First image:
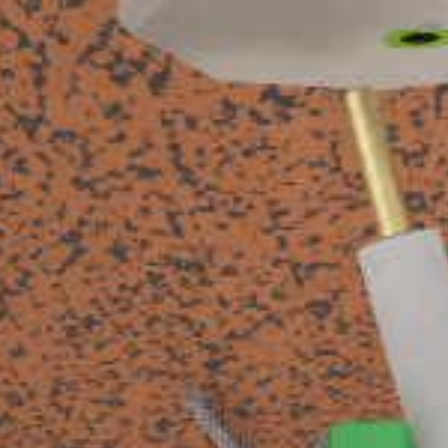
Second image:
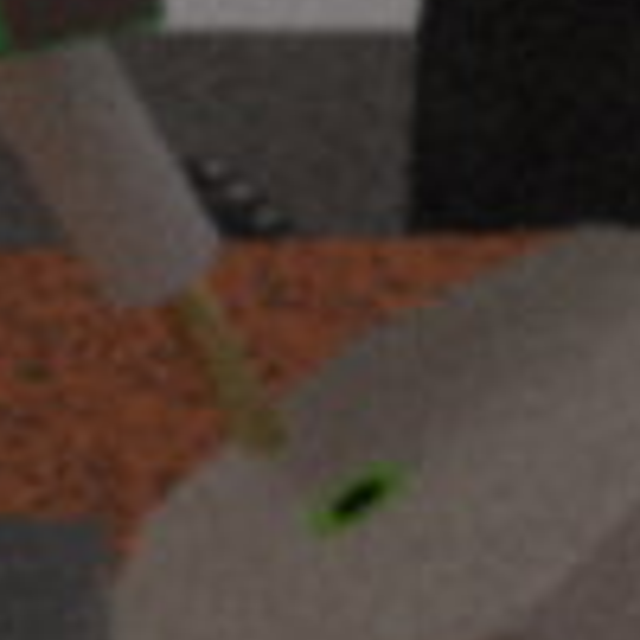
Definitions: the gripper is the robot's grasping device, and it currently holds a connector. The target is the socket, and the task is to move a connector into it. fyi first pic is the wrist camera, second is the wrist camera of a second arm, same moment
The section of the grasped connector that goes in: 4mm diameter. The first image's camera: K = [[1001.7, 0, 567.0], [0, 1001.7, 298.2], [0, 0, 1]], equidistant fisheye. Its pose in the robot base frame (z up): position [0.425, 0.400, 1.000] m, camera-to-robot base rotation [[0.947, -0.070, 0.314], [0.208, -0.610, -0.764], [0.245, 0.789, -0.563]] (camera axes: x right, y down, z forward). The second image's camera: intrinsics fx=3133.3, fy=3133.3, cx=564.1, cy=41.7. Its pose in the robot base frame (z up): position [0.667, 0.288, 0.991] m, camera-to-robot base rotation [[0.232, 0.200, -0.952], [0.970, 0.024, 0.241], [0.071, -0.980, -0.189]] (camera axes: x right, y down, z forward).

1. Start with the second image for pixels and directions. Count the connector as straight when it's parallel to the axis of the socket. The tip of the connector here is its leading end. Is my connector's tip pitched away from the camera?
Yes.
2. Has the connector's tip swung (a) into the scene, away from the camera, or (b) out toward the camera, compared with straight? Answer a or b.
a
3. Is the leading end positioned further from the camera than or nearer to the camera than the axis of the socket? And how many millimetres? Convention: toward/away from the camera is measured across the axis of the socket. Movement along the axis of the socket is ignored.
7.2 mm further
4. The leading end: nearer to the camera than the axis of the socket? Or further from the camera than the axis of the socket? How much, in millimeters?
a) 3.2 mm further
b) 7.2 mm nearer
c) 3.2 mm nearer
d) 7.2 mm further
d
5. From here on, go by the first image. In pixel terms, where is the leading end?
(357,90)
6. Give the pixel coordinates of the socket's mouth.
(420,38)
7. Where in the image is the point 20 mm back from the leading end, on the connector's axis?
(403,258)
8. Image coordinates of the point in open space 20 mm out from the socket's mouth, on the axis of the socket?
(430,213)
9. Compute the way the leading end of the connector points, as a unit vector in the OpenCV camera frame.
[-0.28, -0.96, 0.01]
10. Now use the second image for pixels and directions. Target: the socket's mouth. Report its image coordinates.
(358,499)
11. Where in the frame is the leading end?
(269,445)
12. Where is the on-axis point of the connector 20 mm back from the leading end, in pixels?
(149,247)
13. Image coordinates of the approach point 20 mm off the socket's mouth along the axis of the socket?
(214,290)
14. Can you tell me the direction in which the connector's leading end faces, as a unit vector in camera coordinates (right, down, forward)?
[0.40, 0.79, 0.47]
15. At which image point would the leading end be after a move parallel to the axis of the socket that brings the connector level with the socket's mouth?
(304,495)
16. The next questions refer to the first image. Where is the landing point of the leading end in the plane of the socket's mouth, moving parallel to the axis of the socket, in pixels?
(355,48)
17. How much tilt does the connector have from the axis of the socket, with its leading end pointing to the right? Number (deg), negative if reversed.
-11.7
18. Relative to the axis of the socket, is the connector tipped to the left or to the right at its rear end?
right
